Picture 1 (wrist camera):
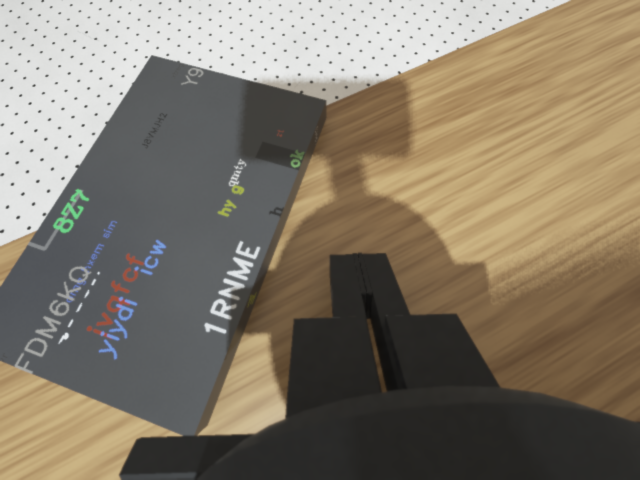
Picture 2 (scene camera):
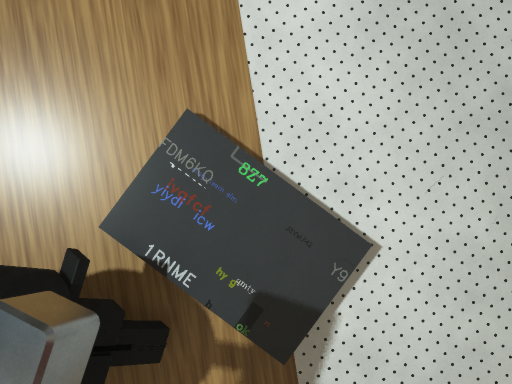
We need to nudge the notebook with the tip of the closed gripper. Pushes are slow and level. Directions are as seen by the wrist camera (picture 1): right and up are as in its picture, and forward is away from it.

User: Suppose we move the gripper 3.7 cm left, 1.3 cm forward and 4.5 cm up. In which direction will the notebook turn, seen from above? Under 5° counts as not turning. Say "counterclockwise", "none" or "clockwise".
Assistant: counterclockwise

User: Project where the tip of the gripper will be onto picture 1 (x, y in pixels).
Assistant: [269, 160]
